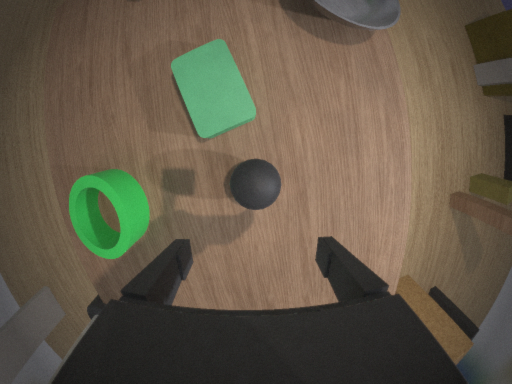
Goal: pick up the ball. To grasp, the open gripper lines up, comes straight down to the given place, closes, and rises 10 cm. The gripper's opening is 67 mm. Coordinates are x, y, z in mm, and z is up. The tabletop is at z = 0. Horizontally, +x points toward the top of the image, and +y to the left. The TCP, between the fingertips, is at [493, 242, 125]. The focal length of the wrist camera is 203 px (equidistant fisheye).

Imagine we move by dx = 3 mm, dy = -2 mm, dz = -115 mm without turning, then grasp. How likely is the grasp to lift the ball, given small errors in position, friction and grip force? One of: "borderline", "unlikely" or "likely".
likely

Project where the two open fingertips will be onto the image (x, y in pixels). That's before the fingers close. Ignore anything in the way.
[223, 193] and [286, 192]
